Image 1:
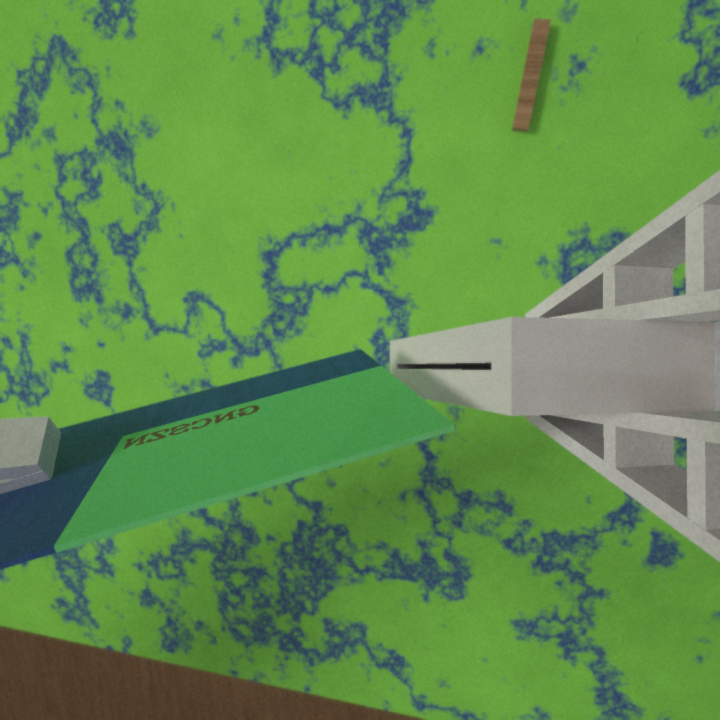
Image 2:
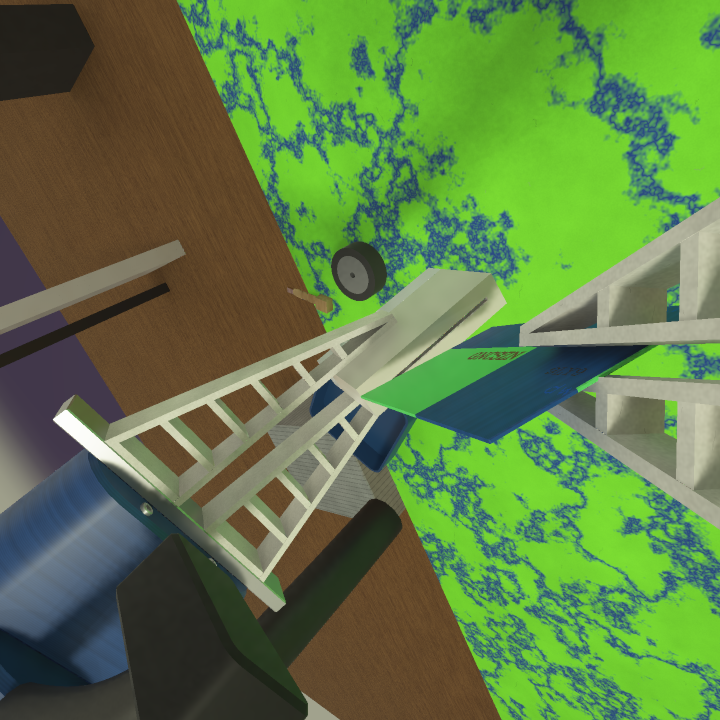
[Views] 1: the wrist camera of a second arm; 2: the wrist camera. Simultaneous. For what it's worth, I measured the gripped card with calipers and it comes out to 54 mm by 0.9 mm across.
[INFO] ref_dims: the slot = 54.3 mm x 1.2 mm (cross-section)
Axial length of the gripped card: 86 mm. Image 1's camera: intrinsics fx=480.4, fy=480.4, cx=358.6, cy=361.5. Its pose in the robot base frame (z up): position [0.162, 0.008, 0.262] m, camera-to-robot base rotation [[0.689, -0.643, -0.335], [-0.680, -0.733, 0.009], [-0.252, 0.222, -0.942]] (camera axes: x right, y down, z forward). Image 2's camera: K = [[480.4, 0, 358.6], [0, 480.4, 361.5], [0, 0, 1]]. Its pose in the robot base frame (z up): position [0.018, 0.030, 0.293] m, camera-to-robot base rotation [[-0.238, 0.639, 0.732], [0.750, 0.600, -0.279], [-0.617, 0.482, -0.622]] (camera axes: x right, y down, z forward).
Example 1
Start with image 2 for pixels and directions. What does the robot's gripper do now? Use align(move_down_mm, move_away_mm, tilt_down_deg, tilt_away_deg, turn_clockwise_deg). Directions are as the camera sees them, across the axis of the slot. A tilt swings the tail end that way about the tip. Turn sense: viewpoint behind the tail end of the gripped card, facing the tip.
align(-6.5, 6.5, 8, 12, -14)

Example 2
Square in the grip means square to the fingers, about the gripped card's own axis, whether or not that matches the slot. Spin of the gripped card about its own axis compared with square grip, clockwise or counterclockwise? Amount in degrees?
27 degrees counterclockwise

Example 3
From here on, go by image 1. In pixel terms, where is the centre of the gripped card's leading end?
(395, 378)

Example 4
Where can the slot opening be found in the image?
(431, 366)

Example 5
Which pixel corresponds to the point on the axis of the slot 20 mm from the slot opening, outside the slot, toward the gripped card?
(338, 366)

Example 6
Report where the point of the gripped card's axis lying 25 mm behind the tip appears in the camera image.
(267, 413)

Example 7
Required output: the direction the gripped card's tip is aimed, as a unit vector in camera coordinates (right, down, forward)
[0.95, -0.26, 0.18]

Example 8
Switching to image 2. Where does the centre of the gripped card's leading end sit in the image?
(428, 361)

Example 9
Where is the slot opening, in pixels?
(434, 344)

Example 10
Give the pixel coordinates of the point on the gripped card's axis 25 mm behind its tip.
(460, 362)

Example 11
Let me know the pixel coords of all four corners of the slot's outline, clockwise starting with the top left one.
(381, 388), (484, 299), (485, 302), (383, 391)

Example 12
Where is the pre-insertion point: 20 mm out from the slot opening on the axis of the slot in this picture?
(466, 355)

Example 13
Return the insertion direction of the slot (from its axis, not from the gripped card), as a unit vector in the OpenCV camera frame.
[-0.38, -0.22, 0.90]

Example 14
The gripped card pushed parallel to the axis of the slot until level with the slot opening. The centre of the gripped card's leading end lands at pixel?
(414, 355)

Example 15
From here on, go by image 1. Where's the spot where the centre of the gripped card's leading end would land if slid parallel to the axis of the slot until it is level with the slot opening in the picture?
(447, 377)

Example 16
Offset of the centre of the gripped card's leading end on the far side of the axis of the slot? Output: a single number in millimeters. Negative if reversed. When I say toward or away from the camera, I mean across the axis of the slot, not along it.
-8.9

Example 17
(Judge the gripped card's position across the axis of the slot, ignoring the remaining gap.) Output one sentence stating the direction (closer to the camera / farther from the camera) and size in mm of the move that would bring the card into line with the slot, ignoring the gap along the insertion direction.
Move it 8.9 mm farther from the camera.
